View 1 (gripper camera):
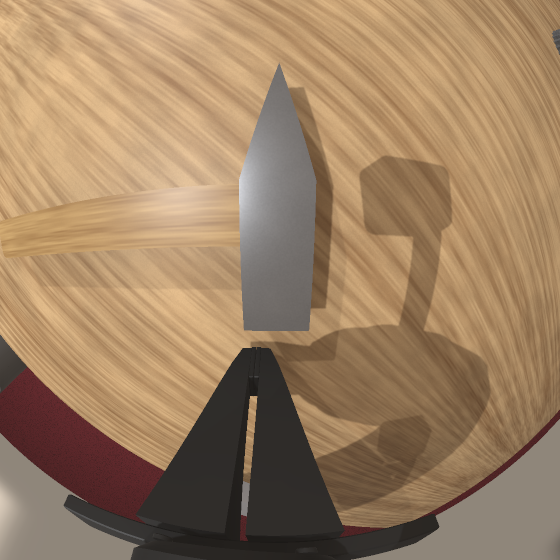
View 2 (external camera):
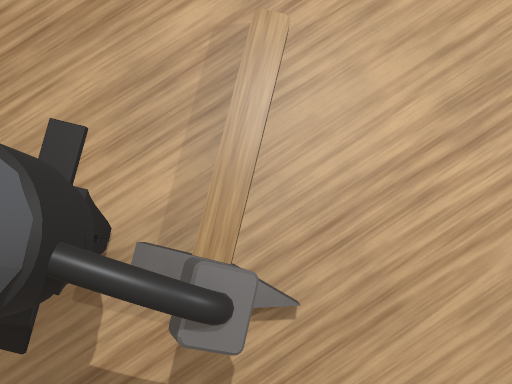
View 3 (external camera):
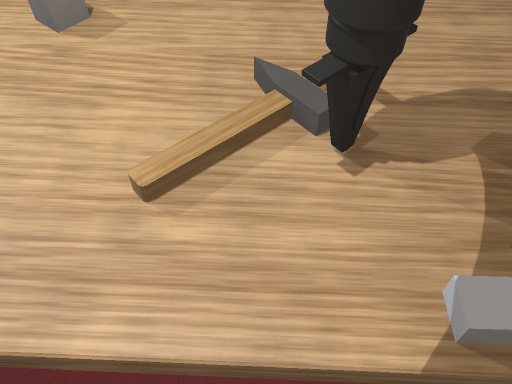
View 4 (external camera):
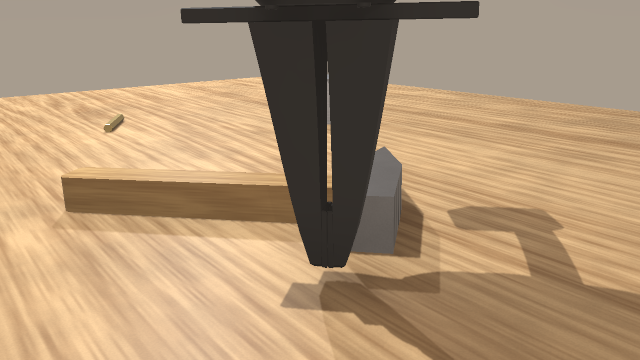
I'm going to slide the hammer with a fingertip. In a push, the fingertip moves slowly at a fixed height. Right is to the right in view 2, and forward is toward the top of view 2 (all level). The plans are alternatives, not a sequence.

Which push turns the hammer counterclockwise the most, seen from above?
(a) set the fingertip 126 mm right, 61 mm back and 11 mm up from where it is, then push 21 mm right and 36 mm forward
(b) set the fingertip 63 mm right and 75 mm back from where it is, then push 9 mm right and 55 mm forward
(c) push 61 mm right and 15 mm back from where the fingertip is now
(a)

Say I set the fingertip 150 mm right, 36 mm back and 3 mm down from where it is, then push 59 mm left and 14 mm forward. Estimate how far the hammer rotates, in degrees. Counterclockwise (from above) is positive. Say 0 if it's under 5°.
-9

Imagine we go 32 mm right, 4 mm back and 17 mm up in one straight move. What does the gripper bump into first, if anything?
The hammer

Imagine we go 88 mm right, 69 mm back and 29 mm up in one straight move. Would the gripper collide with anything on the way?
Yes

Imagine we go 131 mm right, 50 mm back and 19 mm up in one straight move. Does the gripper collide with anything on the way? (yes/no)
yes

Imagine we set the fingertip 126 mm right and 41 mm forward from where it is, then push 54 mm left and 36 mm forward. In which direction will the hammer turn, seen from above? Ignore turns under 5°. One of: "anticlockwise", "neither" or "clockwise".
anticlockwise

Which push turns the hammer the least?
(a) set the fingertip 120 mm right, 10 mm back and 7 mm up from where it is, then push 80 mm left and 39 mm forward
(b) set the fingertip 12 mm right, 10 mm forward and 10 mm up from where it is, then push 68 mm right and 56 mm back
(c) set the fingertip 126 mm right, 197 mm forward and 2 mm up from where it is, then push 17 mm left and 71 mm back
(c)

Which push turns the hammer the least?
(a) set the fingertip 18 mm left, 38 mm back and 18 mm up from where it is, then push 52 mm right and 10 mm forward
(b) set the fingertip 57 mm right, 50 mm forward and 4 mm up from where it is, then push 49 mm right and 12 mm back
(a)

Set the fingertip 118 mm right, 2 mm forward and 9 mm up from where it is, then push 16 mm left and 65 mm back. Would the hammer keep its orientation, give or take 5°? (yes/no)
no

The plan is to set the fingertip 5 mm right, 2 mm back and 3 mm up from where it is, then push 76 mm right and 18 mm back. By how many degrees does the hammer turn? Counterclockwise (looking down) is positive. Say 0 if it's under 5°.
0
